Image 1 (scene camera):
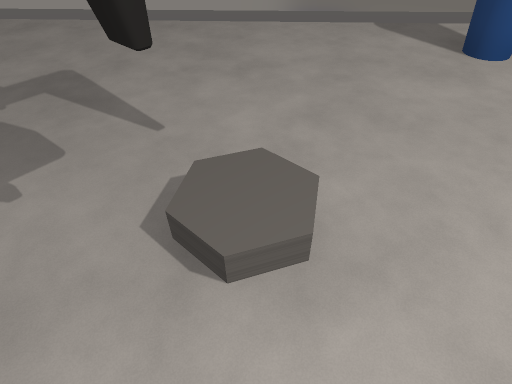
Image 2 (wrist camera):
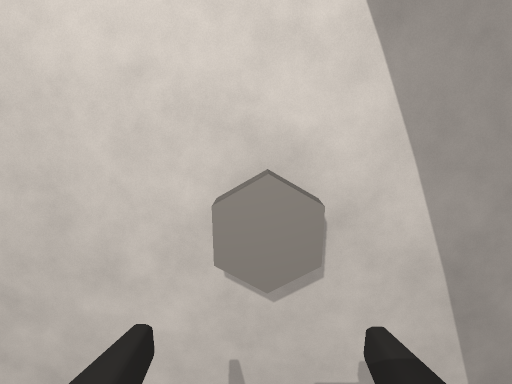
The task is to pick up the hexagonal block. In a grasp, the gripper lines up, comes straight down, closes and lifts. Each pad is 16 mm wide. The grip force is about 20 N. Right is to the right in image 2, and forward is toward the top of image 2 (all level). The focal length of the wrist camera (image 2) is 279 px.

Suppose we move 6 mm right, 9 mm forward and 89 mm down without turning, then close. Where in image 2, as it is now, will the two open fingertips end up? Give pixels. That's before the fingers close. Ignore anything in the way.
[208, 233] and [326, 233]

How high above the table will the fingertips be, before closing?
14 mm

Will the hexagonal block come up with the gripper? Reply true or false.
true

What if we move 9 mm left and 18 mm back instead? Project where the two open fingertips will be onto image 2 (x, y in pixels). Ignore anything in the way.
[136, 378] and [338, 380]

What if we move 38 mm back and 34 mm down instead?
[183, 352] and [334, 354]

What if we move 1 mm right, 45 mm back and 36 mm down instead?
[186, 359] and [334, 361]

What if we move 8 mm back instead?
[155, 356] and [362, 358]

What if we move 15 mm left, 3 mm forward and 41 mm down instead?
[153, 277] and [307, 278]
